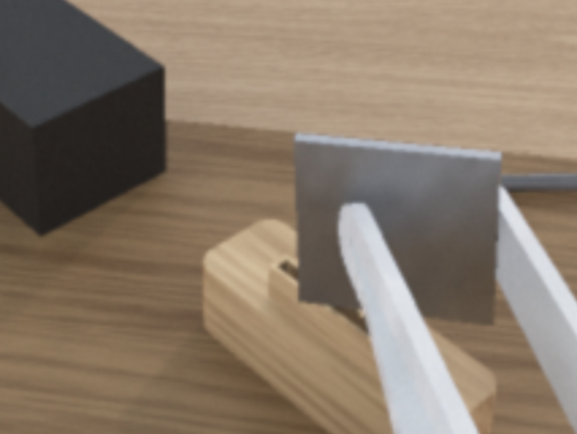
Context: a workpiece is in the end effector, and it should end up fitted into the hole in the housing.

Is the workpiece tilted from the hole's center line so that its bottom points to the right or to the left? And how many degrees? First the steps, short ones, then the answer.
Bottom at (395, 310)
50 mm back along its center line: (396, 152)
If it were straight, that would be at (408, 161)
The difference has a component of 12.5 px to the left
At about 4.01 px/mm, that's 12.5 / 4.01 = 3.1 mm
Its top leans asin(3.1 / 50) = 4° that way, so its bottom points to the right
Answer: right, 4 degrees
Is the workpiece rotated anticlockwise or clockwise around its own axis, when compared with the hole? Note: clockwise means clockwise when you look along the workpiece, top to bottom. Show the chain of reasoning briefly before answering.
Across its bottom, its midline runs from (299, 298) to (494, 322)
Matched to the hole, that would run from (325, 267) to (471, 357)
So it's rolled about 34° anticlockwise
Answer: anticlockwise
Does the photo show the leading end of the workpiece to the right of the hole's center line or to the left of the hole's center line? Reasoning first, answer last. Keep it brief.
Bottom at (395, 310), hole at (348, 312)
Gap along the axis ≈ 3.6 mm
Pushed straight in, it lands at (394, 320)
Its miss has a component of 46.1 px to the right
Scale that way ≈ 3.72 px/mm
Offset = 46.1 / 3.72 = 12.4 mm
Answer: right
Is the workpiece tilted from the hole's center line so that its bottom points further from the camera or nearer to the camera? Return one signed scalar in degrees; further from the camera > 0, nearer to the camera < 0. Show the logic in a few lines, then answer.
If it were straight, the workpiece would be seen about 47° from end-on
It's seen about 51° from end-on
Its top leans 51 - 47 = 4° further from the camera, so its bottom points nearer to the camera
Answer: -4
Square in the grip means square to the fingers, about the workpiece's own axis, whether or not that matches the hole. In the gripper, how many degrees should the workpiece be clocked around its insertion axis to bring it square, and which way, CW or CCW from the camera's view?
28° CCW
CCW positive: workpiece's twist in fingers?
-28°
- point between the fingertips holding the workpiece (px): (414, 207)
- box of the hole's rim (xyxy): [276, 259, 427, 371]
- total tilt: 5 degrees
